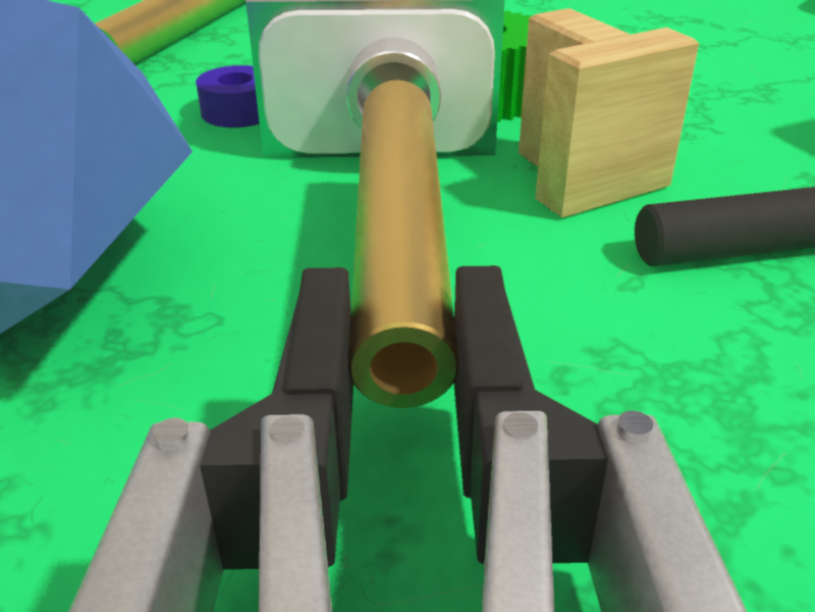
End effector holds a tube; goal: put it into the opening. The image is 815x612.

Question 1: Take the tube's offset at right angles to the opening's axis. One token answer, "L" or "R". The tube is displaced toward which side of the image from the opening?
R
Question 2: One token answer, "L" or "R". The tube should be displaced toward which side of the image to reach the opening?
L
